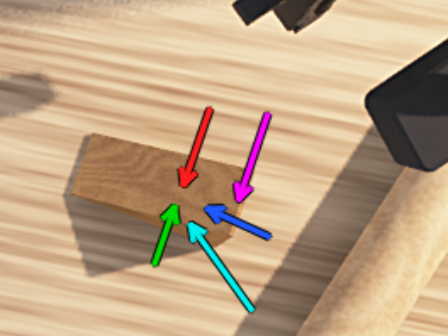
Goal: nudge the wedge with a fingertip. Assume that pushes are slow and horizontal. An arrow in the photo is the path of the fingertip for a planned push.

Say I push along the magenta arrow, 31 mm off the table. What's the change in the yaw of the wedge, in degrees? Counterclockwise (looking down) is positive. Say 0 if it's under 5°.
-27
